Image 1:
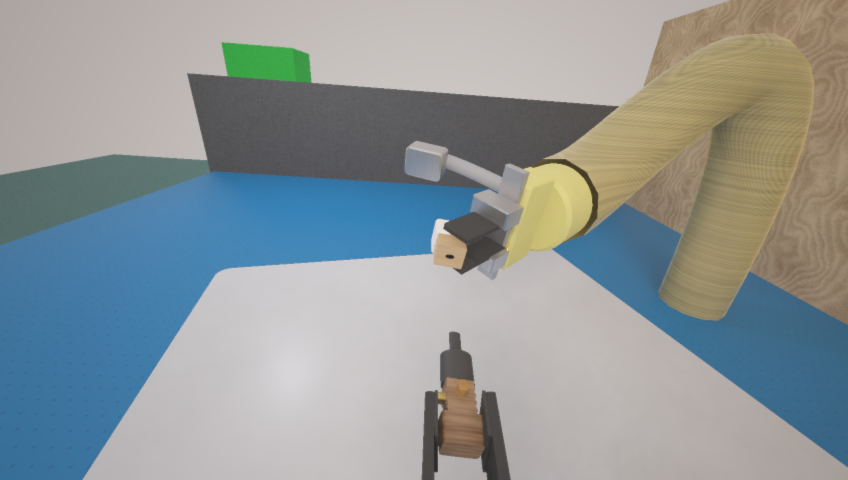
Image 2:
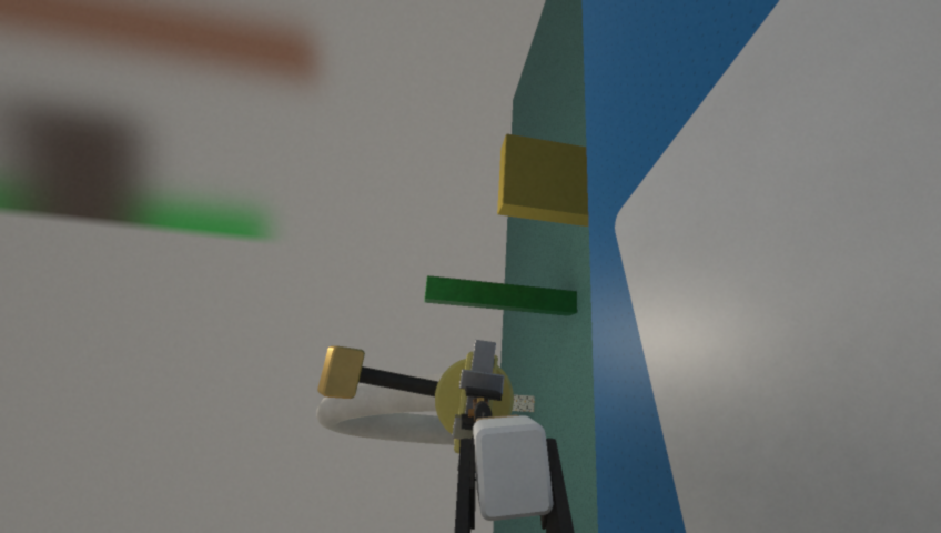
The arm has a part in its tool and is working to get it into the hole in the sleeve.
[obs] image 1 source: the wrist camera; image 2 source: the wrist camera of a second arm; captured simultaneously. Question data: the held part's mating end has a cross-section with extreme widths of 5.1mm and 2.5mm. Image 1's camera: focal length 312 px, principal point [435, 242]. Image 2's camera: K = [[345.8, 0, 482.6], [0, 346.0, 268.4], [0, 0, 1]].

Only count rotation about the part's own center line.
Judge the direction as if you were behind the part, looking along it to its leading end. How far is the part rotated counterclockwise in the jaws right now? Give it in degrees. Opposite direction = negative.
-12

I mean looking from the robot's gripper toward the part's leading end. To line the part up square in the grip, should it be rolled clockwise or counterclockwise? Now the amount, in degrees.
counterclockwise, 12°
